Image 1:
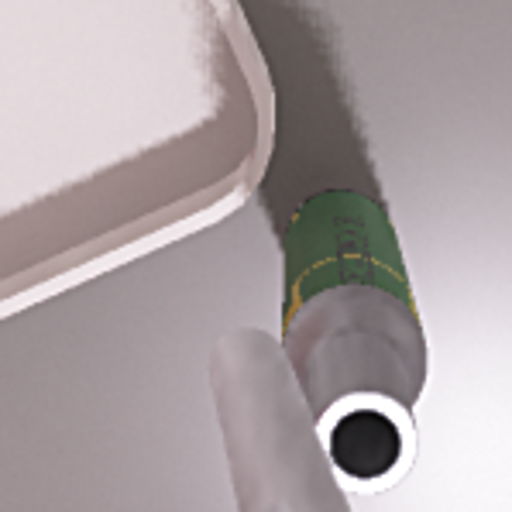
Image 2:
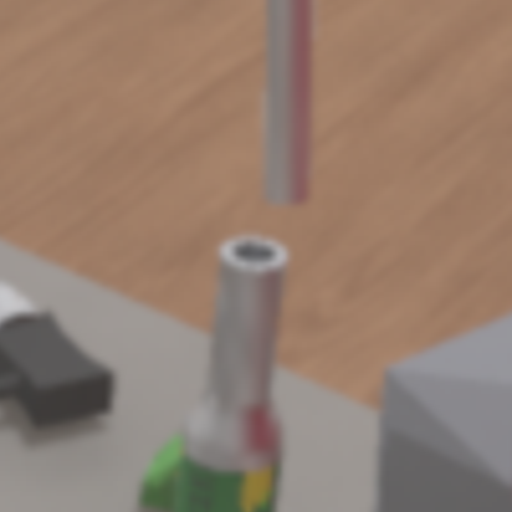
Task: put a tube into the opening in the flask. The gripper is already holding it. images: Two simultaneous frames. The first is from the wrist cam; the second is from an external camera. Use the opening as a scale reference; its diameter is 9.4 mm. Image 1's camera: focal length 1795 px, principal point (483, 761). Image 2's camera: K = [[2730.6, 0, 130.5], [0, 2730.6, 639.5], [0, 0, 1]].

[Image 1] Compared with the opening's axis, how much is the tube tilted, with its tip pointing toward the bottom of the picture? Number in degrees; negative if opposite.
+2

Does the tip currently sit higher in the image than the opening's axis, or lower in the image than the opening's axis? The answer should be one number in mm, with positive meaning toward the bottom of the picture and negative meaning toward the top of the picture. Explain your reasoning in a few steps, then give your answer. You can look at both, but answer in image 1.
Tip at (249, 368), opening at (365, 444)
Gap along the axis ≈ 22.4 mm
Pushed straight in, it lands at (253, 321)
Its miss has a component of 125.4 px toward the top of the picture
Scale that way ≈ 8.12 px/mm
Offset = 125.4 / 8.12 = 15.4 mm
So: -15.4

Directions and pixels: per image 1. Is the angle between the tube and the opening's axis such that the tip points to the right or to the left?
left

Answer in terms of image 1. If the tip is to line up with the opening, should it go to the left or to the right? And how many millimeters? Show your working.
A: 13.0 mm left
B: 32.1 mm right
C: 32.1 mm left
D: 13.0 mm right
Tip at (249, 368), opening at (365, 444)
Gap along the axis ≈ 22.4 mm
Pushed straight in, it lands at (253, 321)
Its miss has a component of 106.8 px to the left
Scale that way ≈ 8.24 px/mm
Offset = 106.8 / 8.24 = 13.0 mm
So: D
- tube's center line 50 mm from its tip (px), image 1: (288, 493)
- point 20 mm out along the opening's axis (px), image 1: (371, 494)
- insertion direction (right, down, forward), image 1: [-0.09, -0.44, 0.89]
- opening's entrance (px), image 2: (254, 252)
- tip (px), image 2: (287, 195)
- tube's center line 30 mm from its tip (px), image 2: (289, 43)
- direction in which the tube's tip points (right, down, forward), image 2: [0.02, 0.82, 0.57]
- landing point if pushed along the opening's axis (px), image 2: (274, 301)

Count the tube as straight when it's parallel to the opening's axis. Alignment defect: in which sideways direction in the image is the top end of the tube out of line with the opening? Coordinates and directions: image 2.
Left

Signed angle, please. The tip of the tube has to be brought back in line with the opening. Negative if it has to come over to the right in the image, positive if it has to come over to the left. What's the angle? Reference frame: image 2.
6°

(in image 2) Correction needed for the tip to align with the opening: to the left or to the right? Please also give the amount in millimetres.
left, 5.0 mm
